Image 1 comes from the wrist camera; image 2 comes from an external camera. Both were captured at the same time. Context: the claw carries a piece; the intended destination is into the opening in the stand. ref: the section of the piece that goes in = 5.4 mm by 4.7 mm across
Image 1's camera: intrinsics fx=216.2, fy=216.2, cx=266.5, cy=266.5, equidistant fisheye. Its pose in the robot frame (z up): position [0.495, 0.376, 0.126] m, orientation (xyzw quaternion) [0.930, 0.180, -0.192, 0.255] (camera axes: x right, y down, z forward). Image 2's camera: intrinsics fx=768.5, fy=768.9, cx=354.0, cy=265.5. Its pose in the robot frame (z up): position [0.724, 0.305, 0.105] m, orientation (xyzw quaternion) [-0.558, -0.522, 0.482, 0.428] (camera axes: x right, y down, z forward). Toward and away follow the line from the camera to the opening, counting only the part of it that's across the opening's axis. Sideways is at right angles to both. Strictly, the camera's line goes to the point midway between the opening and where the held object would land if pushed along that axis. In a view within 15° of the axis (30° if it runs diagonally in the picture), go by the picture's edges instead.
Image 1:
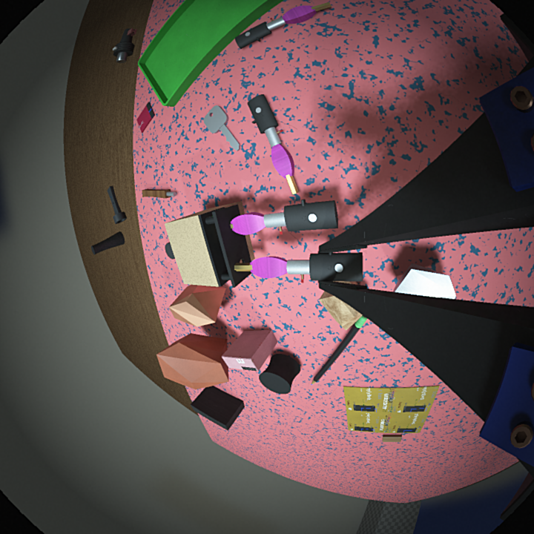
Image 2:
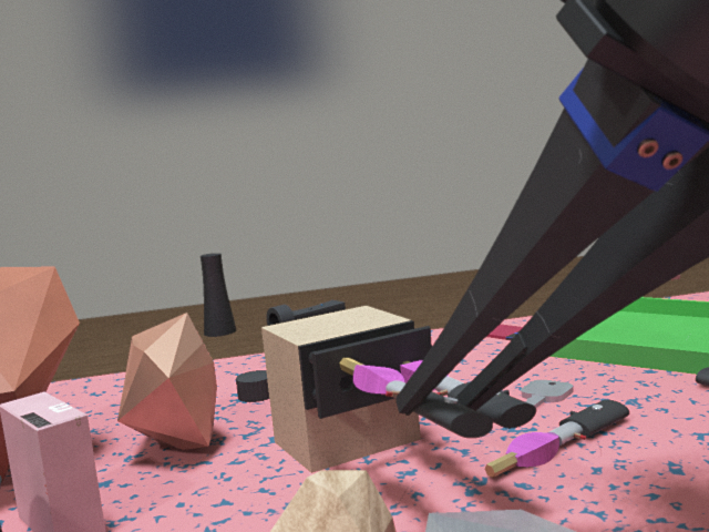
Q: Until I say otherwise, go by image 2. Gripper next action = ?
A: Turn the piece 17.8° counterclockwise, as seen from its tail end. Shift the piece 6.6 mm down in the image and 4.5 mm farther from the camera. Then slide it straight in.
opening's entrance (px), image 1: x=242, y=262
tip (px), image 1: x=236, y=267
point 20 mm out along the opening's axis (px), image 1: x=266, y=262
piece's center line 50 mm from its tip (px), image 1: x=306, y=267
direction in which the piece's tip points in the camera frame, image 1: [-0.87, 0.00, 0.49]
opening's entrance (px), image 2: x=346, y=383
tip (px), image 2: x=345, y=363
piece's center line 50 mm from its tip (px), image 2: x=414, y=397
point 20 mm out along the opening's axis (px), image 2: x=371, y=396
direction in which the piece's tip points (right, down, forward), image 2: [-0.46, -0.11, 0.88]
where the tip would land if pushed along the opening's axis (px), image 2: x=345, y=363
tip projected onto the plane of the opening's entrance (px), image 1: x=236, y=267
